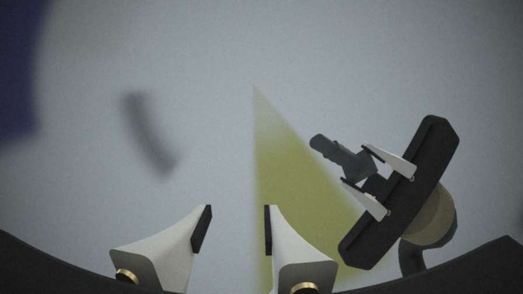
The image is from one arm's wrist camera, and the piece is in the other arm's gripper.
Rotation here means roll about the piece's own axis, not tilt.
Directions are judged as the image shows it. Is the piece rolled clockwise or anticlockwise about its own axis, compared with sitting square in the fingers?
Clockwise

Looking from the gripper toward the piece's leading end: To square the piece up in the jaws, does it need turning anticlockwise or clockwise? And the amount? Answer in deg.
Clockwise, 29 deg

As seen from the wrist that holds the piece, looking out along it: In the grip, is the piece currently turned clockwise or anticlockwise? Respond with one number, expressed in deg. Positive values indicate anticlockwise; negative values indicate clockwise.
+29

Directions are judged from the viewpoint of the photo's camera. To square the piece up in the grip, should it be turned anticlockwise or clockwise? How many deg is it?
Anticlockwise, 29 deg
